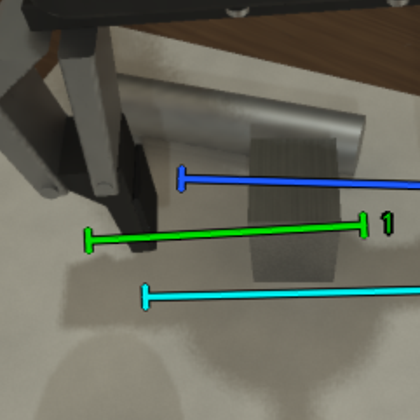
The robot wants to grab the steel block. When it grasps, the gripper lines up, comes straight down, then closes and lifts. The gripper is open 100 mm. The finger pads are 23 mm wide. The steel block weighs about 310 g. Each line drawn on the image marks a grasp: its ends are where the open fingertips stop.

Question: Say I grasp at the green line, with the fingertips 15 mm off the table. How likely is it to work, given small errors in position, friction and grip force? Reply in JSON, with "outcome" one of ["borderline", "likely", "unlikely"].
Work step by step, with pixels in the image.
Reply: Open fingertips: (88, 240) and (363, 225)
Way in: clear.
The fingers overlap it by 20 mm from their tips.
Width at the pads: 29 mm
Once gripped, the pads press on it head-on.
Weight: about 310 g
Center of mass: (293, 212), 5 mm horizontally from the middle of where it's gripped
The pads can hold that.
Answer: {"outcome": "likely"}
